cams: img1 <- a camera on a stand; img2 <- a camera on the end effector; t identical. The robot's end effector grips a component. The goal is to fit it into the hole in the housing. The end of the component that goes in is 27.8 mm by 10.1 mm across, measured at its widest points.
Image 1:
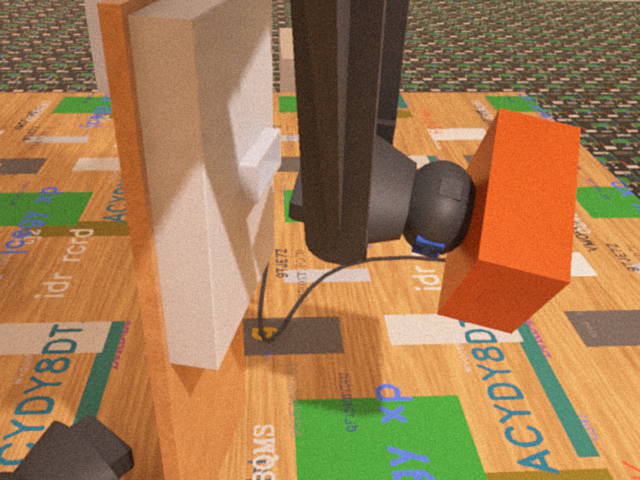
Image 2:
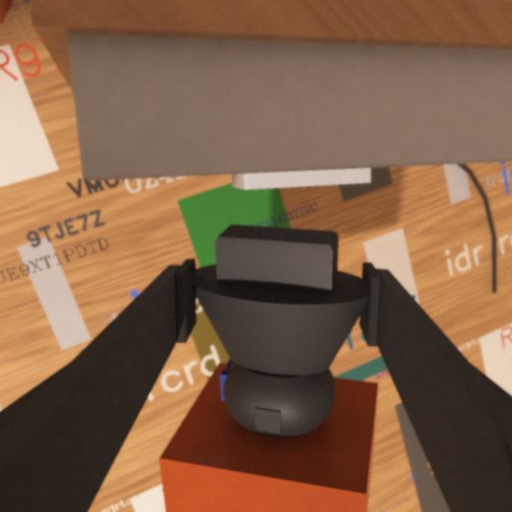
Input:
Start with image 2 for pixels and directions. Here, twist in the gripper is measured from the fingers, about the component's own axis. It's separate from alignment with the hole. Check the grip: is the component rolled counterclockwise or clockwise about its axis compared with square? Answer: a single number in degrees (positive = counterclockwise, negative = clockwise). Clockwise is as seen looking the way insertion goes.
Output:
+13

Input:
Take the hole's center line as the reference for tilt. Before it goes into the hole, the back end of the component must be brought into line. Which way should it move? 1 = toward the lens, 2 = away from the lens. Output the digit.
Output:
1

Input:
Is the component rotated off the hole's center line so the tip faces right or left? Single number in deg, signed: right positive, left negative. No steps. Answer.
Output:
+2

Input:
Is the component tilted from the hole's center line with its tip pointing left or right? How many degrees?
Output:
Right, 2°

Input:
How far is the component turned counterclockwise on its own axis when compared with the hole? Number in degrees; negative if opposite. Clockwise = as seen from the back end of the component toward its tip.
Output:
+32

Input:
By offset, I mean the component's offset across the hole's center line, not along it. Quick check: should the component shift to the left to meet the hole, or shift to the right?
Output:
It should shift to the right.

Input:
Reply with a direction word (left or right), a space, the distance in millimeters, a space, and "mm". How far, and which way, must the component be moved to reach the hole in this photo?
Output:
right 6 mm

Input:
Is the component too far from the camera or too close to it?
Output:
Too close to the camera, by 3 mm.
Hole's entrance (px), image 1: (269, 164)
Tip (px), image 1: (299, 173)
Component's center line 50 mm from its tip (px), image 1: (457, 212)
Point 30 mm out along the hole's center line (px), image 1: (362, 173)
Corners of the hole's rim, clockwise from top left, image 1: (279, 133), (280, 162), (258, 198), (258, 167)
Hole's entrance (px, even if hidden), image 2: (301, 184)
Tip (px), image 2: (277, 233)
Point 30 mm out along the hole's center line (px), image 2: (304, 305)
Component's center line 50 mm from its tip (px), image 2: (279, 407)
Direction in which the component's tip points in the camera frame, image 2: [0.00, -0.93, -0.36]
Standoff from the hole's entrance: 1.1 cm
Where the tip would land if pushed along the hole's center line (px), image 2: (275, 186)
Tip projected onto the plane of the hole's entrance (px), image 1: (264, 169)
